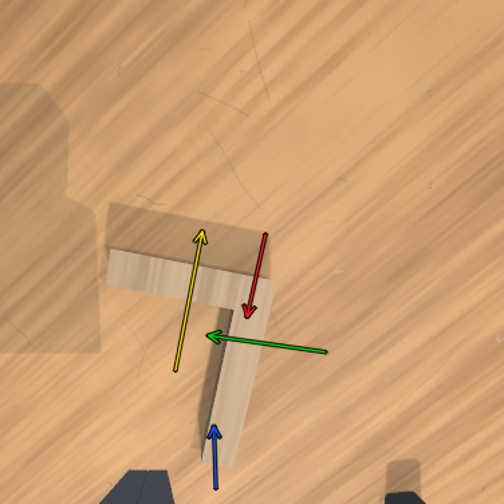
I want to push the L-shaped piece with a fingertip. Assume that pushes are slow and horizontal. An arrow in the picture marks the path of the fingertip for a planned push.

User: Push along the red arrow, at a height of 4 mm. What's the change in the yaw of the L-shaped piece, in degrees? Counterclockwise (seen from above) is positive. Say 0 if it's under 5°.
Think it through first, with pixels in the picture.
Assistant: The push goes from (265, 234) to (247, 316).
In the picture, it goes mostly down.
The center of mass is at (211, 336).
The push's line passes right of the center of mass.
Pushing down, right of the center of mass, turns it clockwise.
Answer: -16
